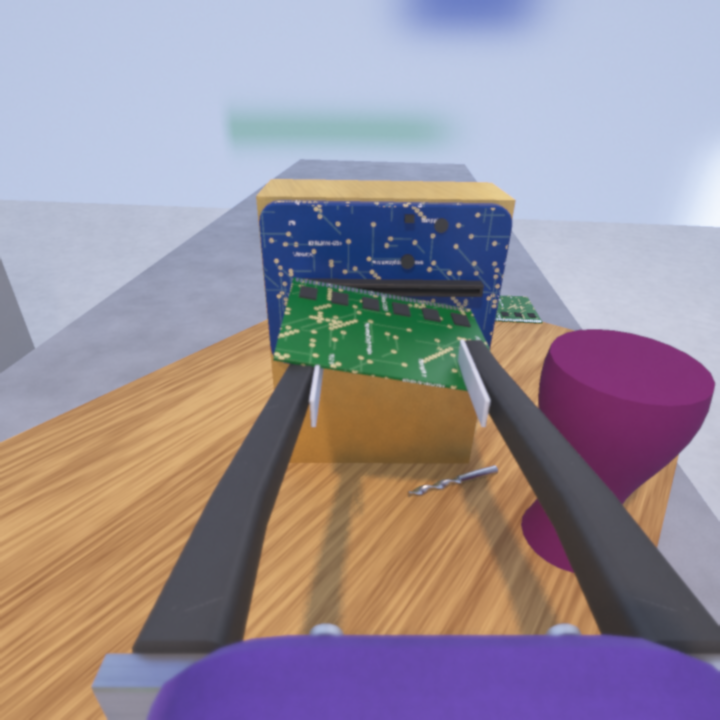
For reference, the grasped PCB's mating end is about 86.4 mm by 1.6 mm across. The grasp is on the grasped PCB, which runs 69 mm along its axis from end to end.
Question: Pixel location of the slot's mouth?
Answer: [391, 290]
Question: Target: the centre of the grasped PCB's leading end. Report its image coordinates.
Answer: [383, 294]
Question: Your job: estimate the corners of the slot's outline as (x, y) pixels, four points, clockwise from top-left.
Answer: [304, 286], [478, 288], [477, 294], [304, 292]
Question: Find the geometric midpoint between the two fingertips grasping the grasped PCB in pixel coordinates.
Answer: [391, 351]
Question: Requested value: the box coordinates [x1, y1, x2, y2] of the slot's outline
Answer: [304, 286, 478, 294]
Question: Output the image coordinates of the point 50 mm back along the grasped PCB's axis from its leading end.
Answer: [391, 349]
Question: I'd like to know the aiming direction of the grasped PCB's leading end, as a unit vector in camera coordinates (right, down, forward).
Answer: [-0.02, -0.54, 0.84]
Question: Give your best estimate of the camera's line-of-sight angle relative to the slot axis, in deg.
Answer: 23°
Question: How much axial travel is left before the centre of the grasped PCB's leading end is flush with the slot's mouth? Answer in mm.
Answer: 8 mm
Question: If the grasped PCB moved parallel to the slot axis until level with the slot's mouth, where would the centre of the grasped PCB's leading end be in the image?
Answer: [382, 288]
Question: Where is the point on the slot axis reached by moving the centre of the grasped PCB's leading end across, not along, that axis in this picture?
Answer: [392, 297]
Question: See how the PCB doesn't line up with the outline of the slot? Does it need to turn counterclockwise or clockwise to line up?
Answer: counterclockwise
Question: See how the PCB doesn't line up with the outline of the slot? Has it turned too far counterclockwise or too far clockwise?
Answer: clockwise
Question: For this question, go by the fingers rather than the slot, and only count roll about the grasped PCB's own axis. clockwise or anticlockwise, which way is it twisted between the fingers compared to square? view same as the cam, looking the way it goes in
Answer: clockwise
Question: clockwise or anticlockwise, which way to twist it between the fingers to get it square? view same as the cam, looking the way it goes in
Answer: anticlockwise
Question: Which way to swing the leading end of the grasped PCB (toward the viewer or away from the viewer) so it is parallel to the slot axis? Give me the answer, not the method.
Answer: away
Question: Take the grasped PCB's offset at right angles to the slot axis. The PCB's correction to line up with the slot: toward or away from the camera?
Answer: Away
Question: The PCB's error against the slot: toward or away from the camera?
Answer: Toward
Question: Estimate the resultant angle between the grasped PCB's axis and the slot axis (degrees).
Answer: 2°
